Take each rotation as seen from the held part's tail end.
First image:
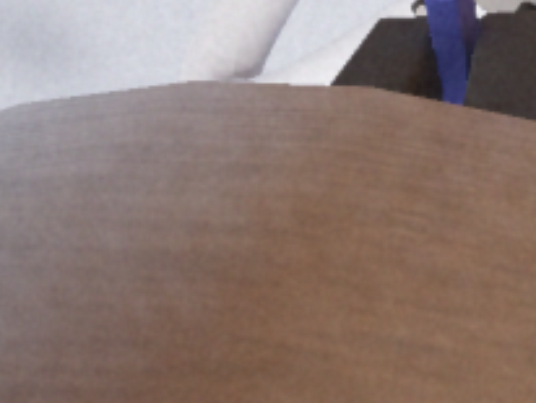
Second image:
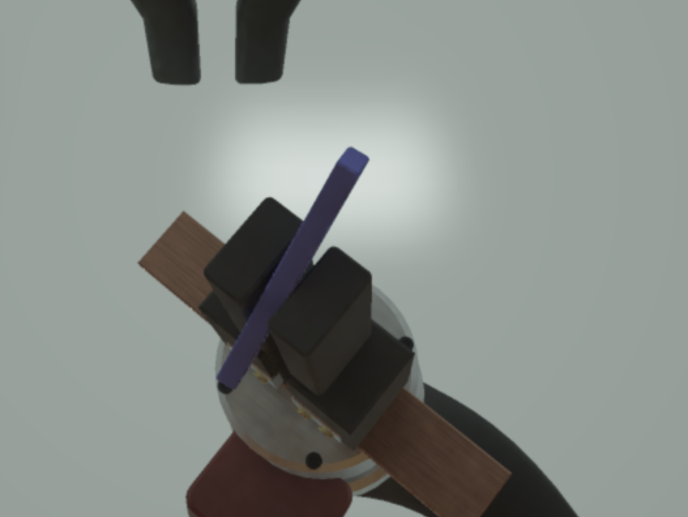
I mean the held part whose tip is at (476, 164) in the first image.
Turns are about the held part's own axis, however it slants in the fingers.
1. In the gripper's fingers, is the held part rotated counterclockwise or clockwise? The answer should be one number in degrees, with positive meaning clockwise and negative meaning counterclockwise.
12
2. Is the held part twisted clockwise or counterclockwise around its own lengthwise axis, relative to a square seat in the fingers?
Clockwise
